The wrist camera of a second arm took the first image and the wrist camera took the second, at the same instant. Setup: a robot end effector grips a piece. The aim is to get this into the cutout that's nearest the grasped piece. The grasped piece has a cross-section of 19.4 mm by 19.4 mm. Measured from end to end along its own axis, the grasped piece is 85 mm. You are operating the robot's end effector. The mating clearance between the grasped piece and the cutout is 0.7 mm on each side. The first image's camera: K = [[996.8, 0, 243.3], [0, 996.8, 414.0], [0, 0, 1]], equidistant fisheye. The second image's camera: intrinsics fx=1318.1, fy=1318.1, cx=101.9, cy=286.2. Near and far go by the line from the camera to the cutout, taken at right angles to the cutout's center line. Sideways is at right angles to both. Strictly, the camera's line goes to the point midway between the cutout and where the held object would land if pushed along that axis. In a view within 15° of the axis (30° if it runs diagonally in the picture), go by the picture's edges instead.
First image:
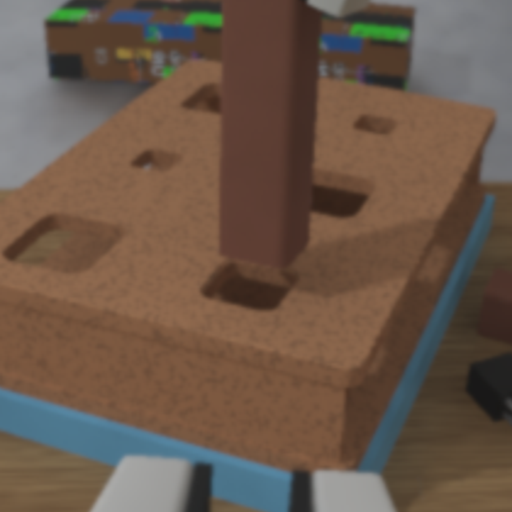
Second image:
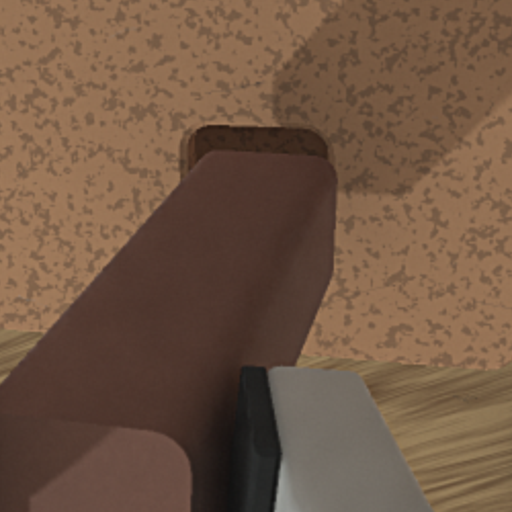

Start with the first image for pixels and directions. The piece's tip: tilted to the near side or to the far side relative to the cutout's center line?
Near side

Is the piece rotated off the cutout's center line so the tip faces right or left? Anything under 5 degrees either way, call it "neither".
neither

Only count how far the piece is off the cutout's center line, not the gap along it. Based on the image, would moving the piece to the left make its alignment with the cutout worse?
No

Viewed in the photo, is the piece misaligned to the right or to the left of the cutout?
Right

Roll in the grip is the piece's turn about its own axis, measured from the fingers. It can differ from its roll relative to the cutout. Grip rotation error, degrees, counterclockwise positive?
+5°

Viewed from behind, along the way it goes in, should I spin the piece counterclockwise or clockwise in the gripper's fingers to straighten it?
clockwise

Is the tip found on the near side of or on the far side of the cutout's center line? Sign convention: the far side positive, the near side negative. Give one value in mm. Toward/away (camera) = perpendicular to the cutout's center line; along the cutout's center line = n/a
-0.6

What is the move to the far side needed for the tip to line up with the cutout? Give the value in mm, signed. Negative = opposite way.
0.6
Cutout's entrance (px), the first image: (250, 282)
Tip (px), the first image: (264, 247)
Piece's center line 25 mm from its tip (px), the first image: (267, 158)
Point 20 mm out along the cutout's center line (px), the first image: (250, 217)
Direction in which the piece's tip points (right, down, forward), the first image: [-0.02, 0.80, 0.59]
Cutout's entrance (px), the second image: (255, 196)
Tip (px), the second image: (265, 220)
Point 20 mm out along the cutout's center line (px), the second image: (227, 248)
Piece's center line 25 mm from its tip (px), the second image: (227, 281)
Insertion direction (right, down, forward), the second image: [0.29, -0.41, 0.87]
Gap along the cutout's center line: 11.4 mm
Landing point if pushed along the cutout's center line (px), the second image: (279, 192)
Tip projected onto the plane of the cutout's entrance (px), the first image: (263, 284)
